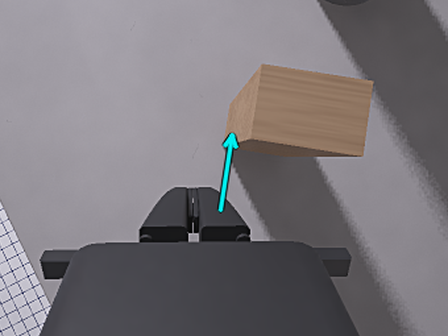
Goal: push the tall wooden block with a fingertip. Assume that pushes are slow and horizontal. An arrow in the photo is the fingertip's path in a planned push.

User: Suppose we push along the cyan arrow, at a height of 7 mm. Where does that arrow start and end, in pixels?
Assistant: From (220, 210) to (232, 135)

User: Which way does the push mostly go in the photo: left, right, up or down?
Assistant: up

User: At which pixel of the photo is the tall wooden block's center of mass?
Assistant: (277, 123)

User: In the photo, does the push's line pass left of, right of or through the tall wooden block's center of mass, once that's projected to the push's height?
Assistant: Left of it

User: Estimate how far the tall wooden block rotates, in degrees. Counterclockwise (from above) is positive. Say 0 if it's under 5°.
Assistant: -19
